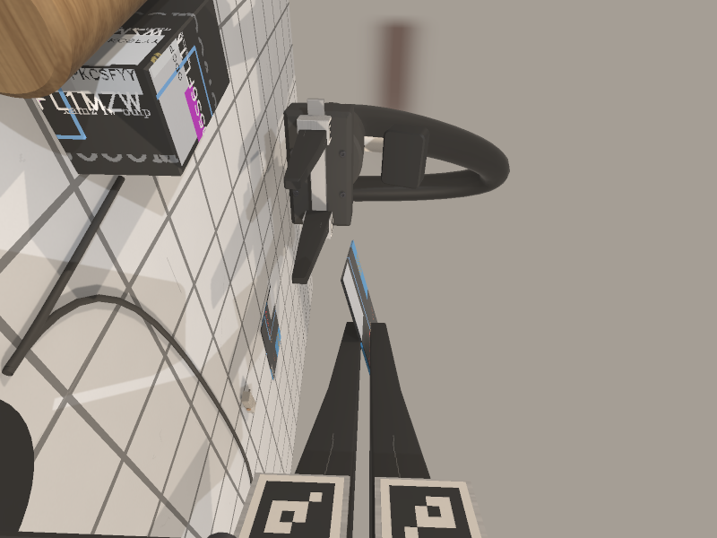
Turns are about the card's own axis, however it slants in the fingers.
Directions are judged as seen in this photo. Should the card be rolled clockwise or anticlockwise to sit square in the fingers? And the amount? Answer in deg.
17° clockwise
